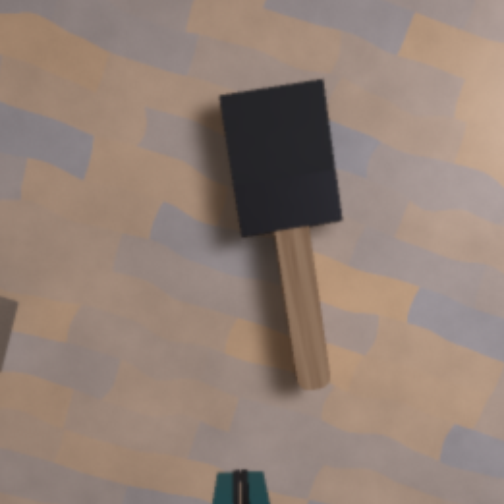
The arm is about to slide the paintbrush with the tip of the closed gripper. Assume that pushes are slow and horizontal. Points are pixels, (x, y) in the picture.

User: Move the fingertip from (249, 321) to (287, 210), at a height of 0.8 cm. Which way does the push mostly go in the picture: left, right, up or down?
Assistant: up

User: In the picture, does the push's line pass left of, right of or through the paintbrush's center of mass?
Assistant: Through it

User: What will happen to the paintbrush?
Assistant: It slides along with almost no turn.
